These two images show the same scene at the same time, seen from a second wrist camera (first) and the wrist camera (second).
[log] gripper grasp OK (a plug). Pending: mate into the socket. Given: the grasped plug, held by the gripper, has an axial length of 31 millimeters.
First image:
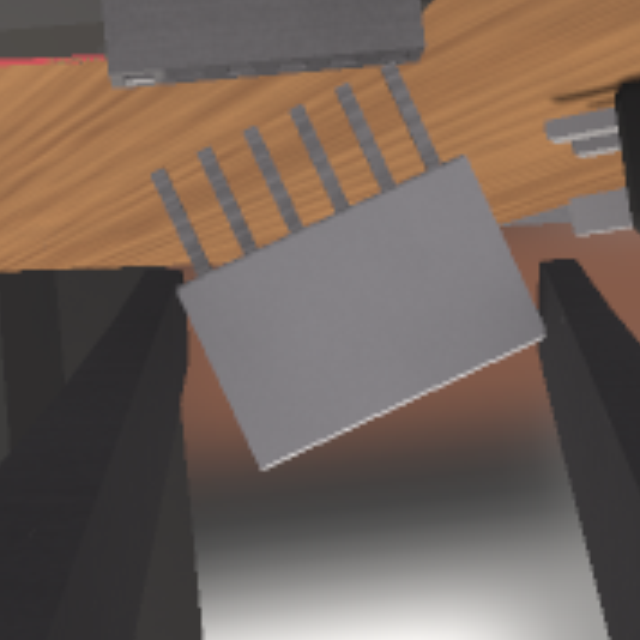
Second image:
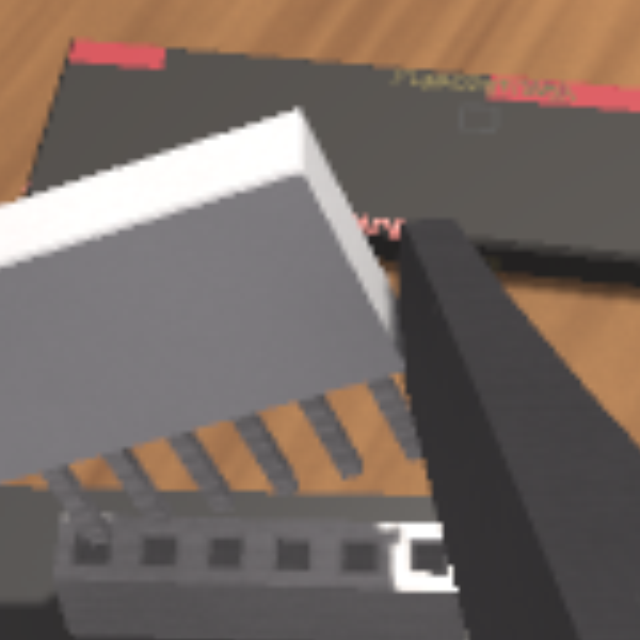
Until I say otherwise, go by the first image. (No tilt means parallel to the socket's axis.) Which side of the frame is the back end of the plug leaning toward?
Right
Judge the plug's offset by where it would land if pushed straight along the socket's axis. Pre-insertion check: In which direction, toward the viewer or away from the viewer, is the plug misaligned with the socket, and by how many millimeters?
Away from the viewer, 2.3 mm
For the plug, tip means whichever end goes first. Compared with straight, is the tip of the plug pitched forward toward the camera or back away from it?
The tip is pitched forward toward the camera.
